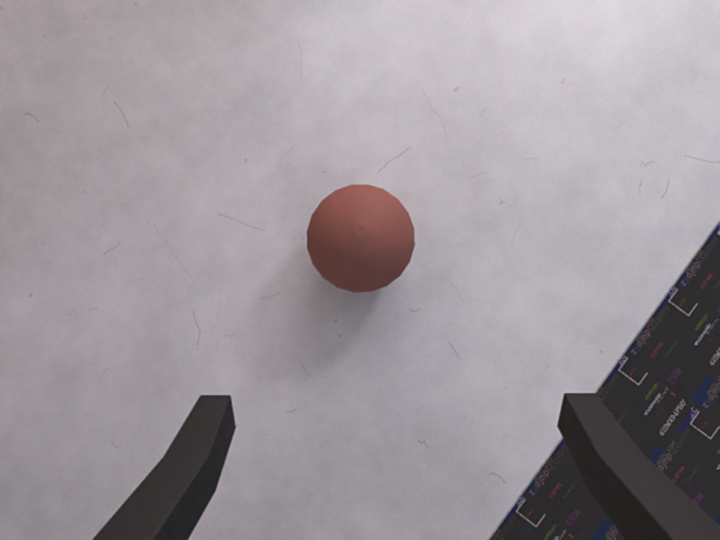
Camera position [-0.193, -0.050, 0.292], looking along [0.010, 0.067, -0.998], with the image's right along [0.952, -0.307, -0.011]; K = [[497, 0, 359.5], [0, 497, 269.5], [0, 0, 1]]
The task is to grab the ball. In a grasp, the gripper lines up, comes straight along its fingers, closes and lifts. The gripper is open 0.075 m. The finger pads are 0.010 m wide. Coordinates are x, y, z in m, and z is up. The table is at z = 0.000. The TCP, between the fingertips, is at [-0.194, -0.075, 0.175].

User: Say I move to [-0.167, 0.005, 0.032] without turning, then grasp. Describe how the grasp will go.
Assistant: It slips out as the fingers close.

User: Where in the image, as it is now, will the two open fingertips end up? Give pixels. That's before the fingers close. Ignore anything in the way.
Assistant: [310, 190] and [452, 188]

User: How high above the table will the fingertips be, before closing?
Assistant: 0.032 m

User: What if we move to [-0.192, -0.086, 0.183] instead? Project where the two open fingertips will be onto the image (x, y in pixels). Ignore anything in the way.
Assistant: [249, 464] and [601, 462]

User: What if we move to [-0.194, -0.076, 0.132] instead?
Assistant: [270, 385] and [507, 384]
